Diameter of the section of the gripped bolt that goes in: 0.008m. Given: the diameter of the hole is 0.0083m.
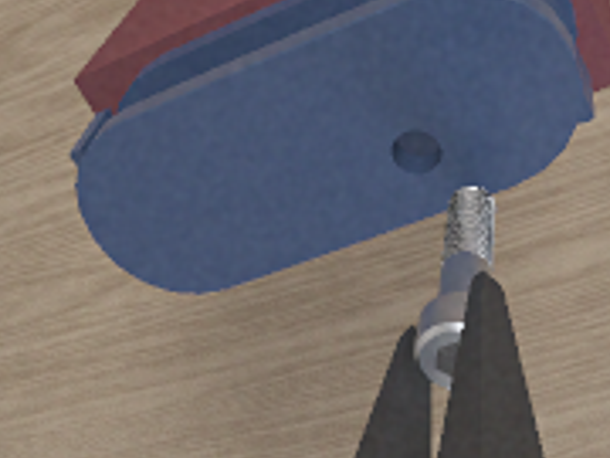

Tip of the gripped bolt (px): (472, 205)
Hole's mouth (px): (416, 152)
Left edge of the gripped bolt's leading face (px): (449, 202)
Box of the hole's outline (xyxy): [391, 130, 441, 174]
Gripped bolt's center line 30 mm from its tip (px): (462, 319)
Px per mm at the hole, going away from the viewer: 5.3
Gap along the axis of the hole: 3 mm
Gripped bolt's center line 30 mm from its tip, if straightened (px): (462, 319)
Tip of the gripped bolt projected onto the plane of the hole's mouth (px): (473, 194)
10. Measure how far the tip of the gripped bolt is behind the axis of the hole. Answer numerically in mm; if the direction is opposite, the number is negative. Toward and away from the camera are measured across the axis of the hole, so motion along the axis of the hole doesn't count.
7
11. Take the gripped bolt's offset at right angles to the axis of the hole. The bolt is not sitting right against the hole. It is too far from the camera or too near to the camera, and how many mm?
Too far from the camera, by 7 mm.
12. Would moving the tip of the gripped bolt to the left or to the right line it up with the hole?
Left
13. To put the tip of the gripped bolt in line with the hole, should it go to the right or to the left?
Left
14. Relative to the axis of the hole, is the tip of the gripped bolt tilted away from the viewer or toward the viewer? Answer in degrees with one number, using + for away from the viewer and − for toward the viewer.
0.0
